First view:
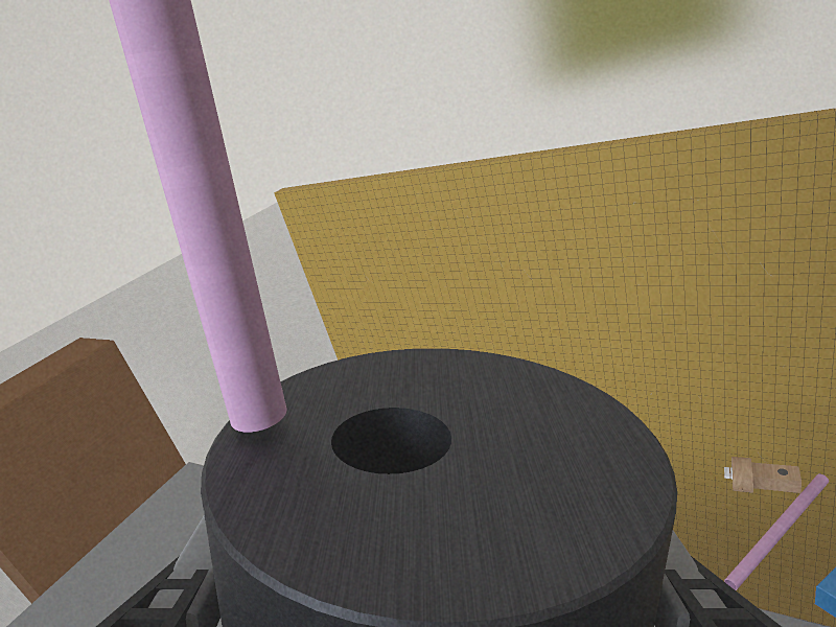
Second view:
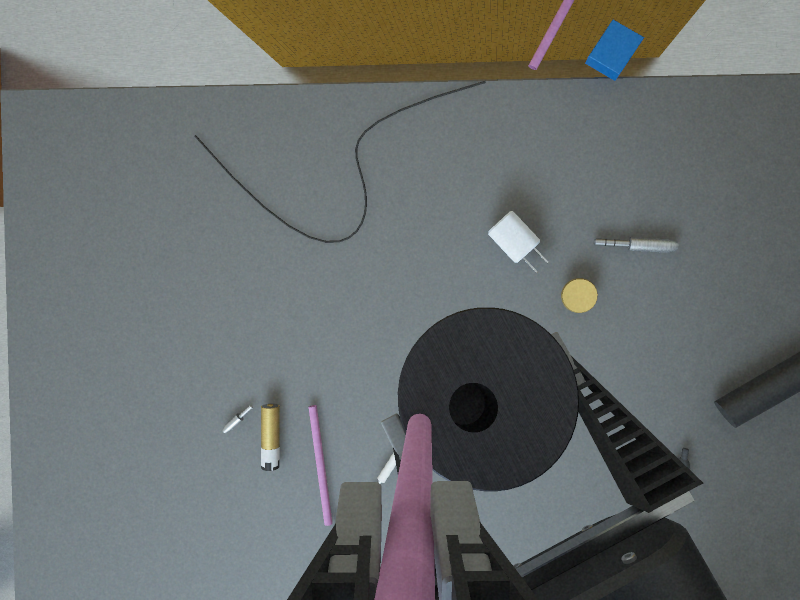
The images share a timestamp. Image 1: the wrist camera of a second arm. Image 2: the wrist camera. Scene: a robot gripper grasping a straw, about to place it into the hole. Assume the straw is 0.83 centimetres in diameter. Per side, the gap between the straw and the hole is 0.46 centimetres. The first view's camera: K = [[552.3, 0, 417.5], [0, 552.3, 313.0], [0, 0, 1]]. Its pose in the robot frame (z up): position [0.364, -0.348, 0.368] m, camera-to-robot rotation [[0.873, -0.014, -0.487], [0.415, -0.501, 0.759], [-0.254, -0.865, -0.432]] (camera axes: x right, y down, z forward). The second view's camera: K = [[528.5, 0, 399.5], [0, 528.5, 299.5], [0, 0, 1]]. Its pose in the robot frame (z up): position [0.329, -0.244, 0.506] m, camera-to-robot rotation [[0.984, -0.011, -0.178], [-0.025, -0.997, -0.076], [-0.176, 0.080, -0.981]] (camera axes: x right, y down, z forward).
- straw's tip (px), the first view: (258, 415)
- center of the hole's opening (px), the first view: (391, 437)
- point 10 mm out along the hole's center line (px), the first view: (390, 375)
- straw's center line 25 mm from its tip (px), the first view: (217, 257)
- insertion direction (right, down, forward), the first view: [0.00, 0.94, 0.34]
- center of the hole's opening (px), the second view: (473, 407)
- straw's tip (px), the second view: (419, 425)
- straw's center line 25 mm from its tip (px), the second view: (418, 442)
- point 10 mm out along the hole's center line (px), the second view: (477, 409)
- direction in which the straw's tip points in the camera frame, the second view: [0.05, 0.03, 1.00]
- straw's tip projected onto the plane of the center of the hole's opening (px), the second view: (419, 425)
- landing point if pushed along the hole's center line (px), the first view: (260, 425)
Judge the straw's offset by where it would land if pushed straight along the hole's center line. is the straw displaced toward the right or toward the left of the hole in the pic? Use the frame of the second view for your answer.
toward the left
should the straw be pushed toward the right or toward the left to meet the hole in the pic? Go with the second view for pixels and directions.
toward the right
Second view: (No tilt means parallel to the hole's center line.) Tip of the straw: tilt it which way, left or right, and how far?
3° to the left
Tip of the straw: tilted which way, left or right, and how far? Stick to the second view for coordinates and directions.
3° to the right
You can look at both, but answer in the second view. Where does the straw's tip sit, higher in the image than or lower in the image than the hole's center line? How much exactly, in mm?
6.1 mm lower
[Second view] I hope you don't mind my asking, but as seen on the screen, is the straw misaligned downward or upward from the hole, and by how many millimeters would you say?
Downward, 6.1 mm
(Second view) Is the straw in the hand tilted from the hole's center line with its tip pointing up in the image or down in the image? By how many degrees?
7° up
